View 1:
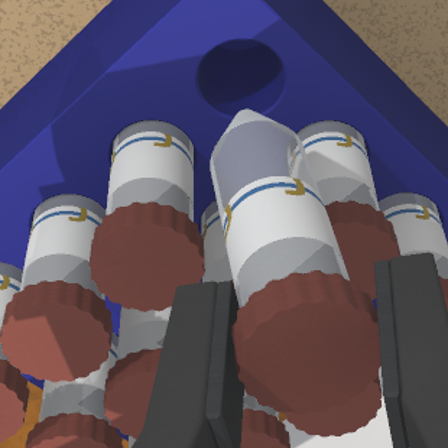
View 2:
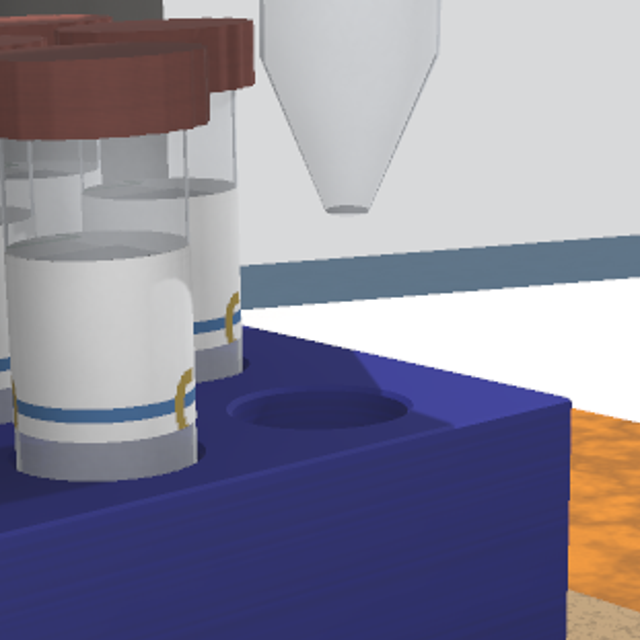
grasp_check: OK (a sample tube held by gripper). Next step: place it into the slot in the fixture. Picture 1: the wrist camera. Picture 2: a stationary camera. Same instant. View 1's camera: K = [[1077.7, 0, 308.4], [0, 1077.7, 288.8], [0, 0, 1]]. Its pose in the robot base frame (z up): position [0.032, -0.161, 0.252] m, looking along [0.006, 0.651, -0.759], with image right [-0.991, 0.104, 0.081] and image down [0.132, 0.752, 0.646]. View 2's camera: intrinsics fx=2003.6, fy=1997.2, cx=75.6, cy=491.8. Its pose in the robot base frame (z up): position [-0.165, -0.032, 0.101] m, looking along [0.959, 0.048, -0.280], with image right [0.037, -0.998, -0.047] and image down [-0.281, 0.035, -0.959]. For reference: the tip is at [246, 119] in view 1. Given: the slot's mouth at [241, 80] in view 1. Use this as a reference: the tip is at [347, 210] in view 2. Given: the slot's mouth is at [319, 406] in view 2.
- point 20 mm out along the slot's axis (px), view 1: [245, 131]
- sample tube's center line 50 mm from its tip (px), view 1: [289, 275]
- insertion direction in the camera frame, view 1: [-0.08, -0.65, 0.76]
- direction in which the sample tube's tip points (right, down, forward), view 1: [-0.18, -0.62, 0.76]
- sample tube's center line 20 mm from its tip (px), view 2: [349, 13]
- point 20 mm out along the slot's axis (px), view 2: [316, 218]
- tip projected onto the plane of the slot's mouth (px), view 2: [349, 406]
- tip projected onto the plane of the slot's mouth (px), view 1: [242, 67]

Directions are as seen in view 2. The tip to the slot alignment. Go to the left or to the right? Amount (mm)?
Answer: left, 3.1 mm

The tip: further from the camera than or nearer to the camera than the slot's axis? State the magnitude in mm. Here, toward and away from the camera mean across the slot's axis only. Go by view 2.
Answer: nearer, 0.3 mm

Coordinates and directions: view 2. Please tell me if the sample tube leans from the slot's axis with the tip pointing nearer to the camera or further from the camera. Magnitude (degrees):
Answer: further, 6 deg

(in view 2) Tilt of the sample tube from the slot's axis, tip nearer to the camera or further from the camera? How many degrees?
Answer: further, 6 deg

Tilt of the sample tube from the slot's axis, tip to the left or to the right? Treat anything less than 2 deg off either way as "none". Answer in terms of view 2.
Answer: none
